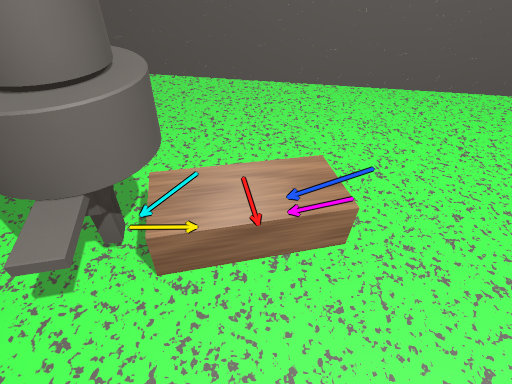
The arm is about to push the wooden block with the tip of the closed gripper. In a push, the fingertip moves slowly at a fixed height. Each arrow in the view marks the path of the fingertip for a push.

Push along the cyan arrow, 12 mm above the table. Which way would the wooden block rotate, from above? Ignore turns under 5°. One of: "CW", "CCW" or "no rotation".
CCW
